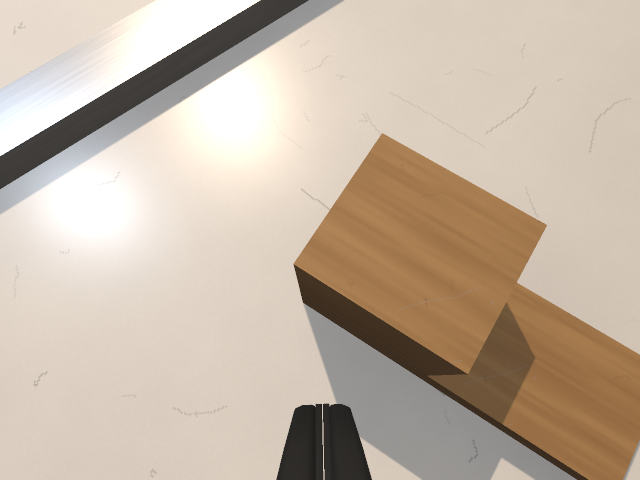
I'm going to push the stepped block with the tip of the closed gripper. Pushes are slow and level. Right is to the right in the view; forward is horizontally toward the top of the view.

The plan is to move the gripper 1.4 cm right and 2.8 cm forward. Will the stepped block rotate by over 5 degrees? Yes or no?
Yes
